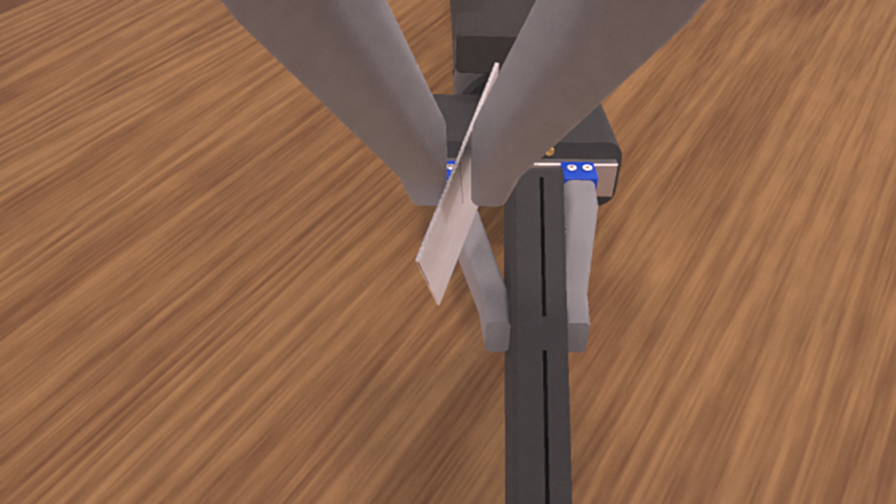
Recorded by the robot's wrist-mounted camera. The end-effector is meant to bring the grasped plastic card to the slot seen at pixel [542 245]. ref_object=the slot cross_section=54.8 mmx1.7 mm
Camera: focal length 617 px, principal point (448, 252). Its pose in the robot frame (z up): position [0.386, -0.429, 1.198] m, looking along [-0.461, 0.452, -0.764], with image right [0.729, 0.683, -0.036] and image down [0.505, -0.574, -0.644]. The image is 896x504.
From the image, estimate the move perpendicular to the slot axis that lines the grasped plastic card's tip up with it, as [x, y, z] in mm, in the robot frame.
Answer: [23.1, 19.4, -1.5]
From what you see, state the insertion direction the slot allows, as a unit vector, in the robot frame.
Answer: [-0.33, 0.33, -0.89]
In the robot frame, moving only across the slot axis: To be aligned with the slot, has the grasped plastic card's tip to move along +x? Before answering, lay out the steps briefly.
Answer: Move right ≈ 30.1 mm, along [0.73, 0.68, -0.02]
Move down in the image ≈ 1.7 mm, along [0.59, -0.66, -0.46]
x: 30.1 × 0.73 + 1.7 × 0.59 = 23.0 mm
=> yes
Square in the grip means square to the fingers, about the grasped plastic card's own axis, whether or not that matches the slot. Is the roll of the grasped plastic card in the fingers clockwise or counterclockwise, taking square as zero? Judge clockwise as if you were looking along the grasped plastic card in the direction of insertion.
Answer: clockwise
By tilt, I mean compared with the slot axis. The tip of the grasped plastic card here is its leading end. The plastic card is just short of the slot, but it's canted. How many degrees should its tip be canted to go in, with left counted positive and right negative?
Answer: +2°
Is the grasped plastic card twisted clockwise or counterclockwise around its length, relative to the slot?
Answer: clockwise
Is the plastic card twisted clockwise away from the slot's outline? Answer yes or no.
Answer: Yes
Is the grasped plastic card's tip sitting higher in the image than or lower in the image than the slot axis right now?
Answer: higher
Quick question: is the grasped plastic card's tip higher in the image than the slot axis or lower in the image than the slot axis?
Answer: higher
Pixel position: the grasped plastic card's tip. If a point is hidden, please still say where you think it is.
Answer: (464, 238)
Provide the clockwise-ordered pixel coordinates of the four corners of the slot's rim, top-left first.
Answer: (539, 178), (543, 178), (546, 314), (541, 314)
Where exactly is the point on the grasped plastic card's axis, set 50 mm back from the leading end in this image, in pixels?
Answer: (461, 201)
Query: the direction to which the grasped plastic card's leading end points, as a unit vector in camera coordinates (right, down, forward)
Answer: [0.04, 0.20, 0.98]
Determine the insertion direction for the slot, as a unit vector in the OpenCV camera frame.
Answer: [0.01, 0.22, 0.98]
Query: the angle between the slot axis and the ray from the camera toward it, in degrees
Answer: 15°
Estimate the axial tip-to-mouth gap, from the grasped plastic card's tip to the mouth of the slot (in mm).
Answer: 3.8 mm
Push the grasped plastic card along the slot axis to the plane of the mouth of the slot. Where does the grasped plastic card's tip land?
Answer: (464, 241)
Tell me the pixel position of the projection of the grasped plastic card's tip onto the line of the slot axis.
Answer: (544, 242)
